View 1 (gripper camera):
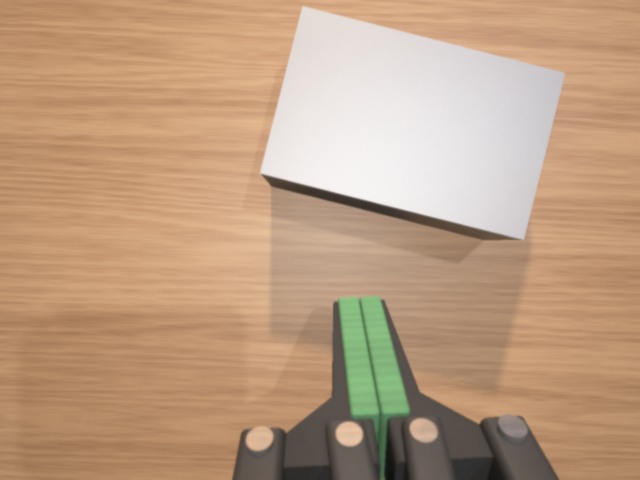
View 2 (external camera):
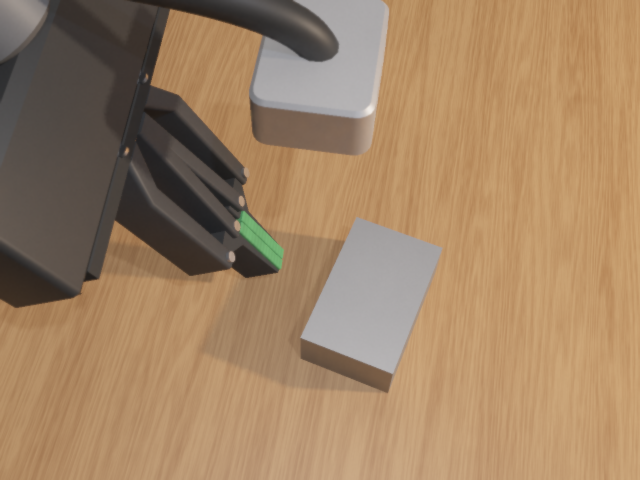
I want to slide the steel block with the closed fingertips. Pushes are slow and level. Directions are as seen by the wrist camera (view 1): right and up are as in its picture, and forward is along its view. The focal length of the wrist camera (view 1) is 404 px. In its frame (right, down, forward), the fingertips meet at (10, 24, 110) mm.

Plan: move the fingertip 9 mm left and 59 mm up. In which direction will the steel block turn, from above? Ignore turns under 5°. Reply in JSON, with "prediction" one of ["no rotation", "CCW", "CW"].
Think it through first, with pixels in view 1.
The push goes from (358, 327) to (324, 108).
In view 1, it goes mostly up.
The center of mass is at (403, 135).
The push's line passes left of the center of mass.
Pushing up, left of the center of mass, turns it clockwise.
Answer: {"prediction": "CW"}
